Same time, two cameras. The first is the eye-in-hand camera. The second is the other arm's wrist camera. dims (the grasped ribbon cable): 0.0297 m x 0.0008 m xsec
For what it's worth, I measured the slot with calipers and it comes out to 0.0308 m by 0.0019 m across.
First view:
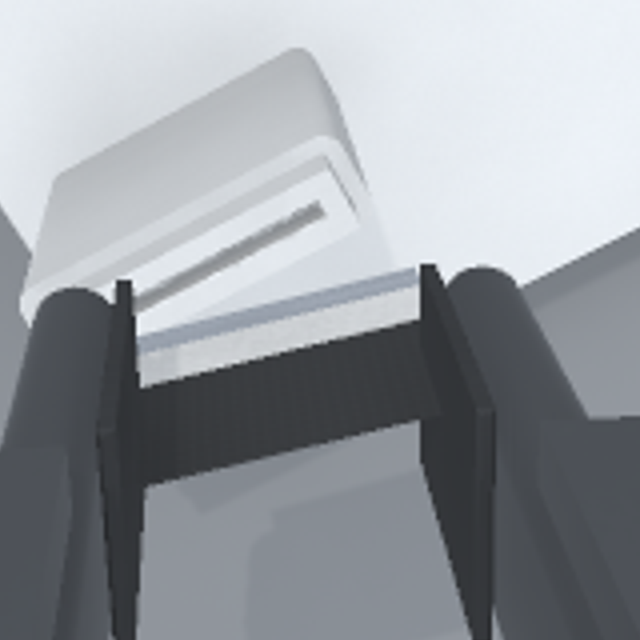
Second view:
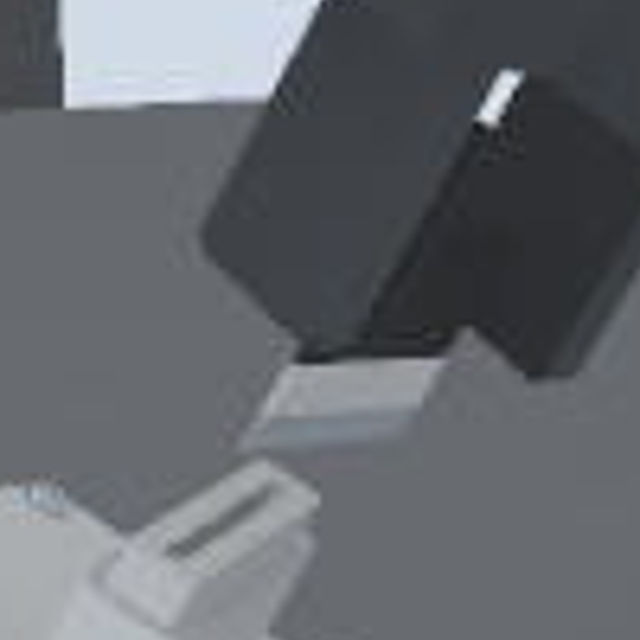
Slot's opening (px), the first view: (194, 276)
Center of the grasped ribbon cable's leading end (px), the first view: (272, 305)
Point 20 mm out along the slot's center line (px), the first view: (195, 369)
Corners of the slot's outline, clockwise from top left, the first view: (67, 333), (317, 203), (325, 217), (76, 347)
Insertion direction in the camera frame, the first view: [-0.03, -0.30, 0.95]
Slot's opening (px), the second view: (230, 517)
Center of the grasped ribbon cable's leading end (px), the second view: (323, 441)
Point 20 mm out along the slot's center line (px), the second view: (326, 348)
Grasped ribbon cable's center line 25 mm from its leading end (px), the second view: (449, 231)
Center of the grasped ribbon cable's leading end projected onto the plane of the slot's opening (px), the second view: (279, 517)
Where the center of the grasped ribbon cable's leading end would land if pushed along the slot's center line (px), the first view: (267, 266)
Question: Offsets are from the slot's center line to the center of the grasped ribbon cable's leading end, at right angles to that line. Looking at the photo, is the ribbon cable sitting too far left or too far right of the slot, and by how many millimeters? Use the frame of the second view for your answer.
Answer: Too far right, 4 mm
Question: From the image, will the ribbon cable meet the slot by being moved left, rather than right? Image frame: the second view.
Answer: Yes
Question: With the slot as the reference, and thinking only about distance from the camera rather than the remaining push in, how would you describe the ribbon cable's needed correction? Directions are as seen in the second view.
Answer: Closer to the camera
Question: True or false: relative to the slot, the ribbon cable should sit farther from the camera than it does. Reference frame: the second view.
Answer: False
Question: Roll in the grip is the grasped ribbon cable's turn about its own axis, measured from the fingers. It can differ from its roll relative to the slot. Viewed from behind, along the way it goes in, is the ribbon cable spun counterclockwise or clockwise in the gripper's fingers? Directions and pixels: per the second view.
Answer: counterclockwise
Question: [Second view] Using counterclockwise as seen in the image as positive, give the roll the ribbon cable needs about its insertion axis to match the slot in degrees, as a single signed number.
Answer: 14
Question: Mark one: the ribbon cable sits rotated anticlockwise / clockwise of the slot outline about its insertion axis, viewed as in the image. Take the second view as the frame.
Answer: clockwise
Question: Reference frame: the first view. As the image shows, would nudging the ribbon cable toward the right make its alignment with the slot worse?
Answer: Yes
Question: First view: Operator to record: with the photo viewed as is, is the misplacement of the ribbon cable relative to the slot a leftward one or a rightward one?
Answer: Rightward
